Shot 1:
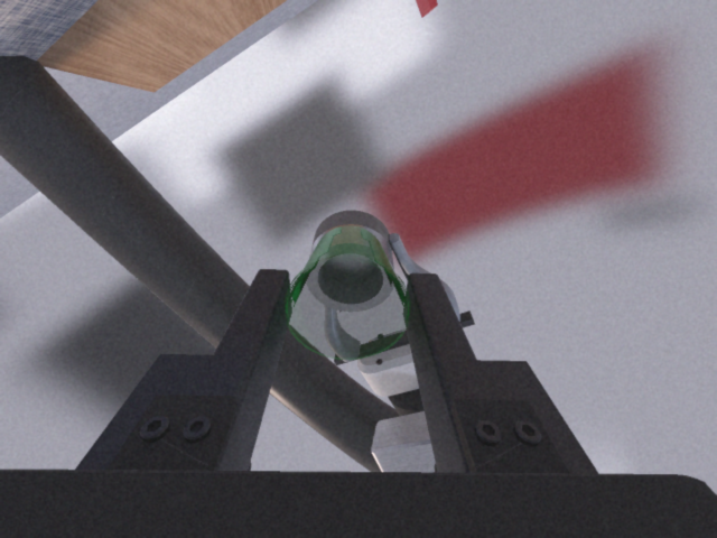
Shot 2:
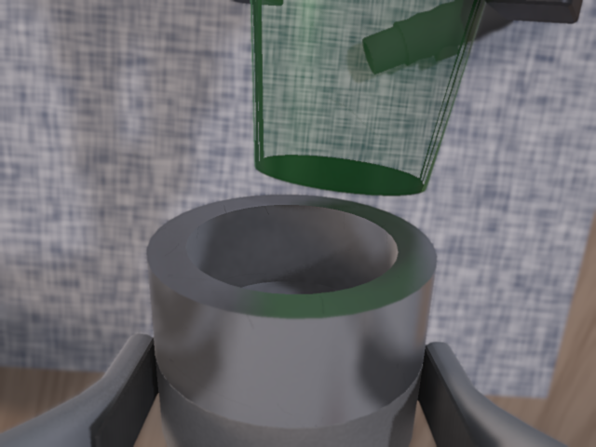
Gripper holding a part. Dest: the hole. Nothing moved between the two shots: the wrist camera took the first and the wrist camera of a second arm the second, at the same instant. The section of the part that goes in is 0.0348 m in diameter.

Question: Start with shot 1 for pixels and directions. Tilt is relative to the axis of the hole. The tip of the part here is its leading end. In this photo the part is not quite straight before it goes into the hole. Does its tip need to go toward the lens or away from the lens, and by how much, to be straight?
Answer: Toward the lens, 9°

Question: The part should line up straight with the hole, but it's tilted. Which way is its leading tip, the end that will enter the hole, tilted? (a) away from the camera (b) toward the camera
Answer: a

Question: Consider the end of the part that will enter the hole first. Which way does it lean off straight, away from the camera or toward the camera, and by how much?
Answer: Away from the camera, 9°

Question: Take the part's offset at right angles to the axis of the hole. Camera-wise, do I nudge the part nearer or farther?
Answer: farther

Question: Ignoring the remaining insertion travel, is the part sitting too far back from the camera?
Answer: No.

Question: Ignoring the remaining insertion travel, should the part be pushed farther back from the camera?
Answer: Yes.

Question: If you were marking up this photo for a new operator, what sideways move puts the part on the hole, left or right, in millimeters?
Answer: Right, 1.2 mm

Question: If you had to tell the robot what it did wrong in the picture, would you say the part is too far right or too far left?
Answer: I'd say it's too far left.
